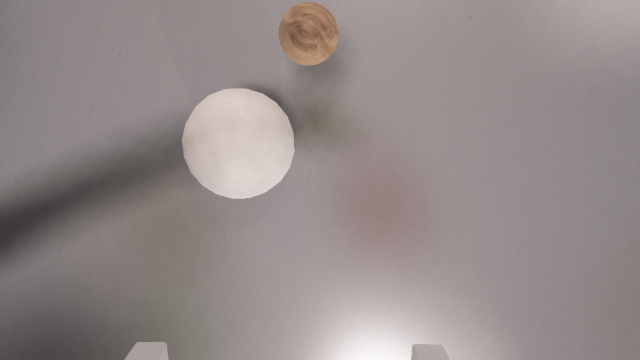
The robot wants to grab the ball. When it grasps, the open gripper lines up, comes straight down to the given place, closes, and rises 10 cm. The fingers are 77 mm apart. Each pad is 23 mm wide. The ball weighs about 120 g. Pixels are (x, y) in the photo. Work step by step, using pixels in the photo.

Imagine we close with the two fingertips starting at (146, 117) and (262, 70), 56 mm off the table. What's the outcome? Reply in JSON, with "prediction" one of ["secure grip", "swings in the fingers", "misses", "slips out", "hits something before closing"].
Way in: clear.
The fingers overlap it by 5 mm from their tips.
They meet a corner or a slope.
That's too steep for friction to hold.
Answer: {"prediction": "slips out"}
